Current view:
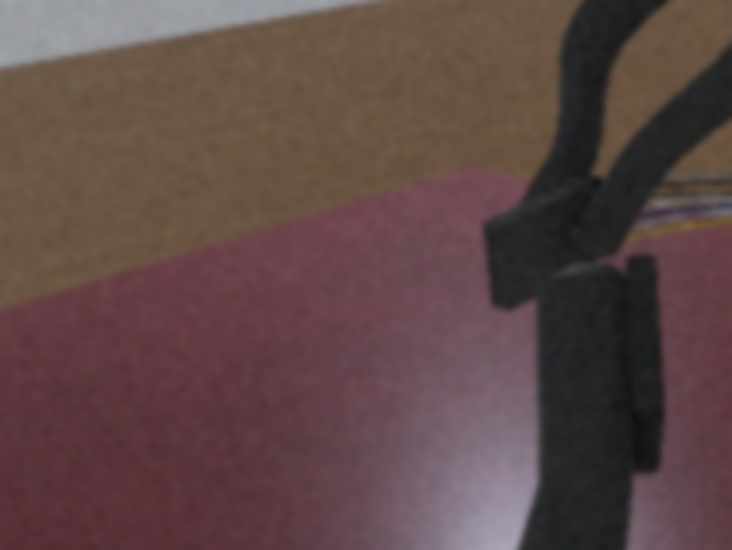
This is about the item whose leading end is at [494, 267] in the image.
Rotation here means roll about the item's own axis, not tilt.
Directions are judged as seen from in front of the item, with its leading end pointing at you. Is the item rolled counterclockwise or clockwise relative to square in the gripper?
clockwise
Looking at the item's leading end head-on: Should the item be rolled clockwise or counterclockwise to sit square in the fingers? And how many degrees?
8° counterclockwise
